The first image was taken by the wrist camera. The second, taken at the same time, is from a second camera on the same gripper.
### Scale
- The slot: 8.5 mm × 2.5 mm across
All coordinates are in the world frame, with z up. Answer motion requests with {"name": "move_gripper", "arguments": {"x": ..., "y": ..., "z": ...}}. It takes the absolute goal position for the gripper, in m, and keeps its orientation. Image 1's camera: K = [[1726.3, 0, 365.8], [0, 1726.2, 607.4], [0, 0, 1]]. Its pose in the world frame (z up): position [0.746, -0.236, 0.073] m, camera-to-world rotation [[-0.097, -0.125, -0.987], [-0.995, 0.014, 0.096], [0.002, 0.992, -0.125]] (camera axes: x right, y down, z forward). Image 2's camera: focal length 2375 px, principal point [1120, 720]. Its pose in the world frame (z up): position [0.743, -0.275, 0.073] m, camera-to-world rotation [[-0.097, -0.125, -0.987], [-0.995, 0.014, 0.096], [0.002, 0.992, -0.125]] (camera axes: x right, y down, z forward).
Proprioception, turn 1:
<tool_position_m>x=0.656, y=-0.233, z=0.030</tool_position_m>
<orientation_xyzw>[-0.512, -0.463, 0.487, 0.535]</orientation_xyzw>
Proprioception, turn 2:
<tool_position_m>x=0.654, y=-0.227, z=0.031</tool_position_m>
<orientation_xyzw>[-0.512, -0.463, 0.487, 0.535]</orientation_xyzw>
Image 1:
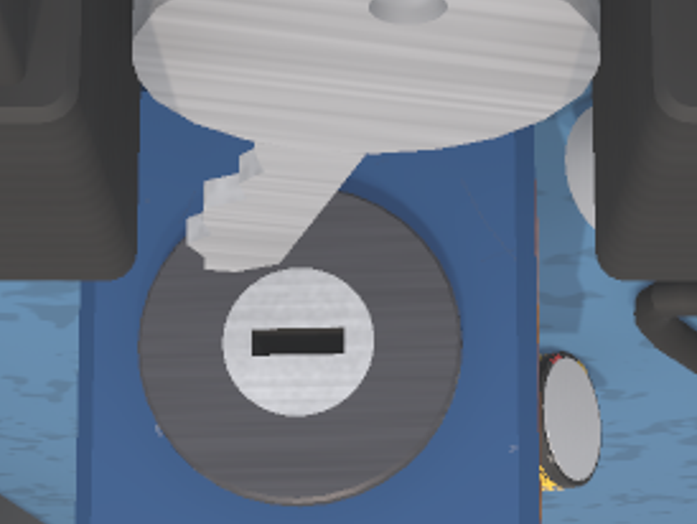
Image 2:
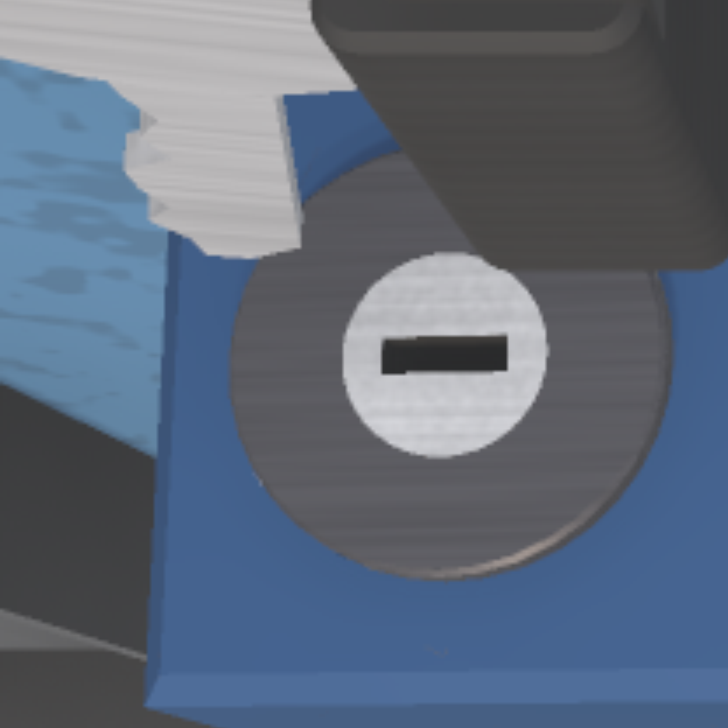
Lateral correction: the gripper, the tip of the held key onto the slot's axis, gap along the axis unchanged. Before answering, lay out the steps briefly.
Now at x=0.654, y=-0.227, z=0.031
Move by x=0.000, y=-0.003, z=0.000
x: 0.654 + 0.000 = 0.654
y: -0.227 - 0.003 = -0.230
z: 0.031 + 0.000 = 0.031
Final answer: {"name": "move_gripper", "arguments": {"x": 0.654, "y": -0.230, "z": 0.031}}

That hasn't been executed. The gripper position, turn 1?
x=0.656, y=-0.233, z=0.030

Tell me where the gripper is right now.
x=0.654, y=-0.227, z=0.031
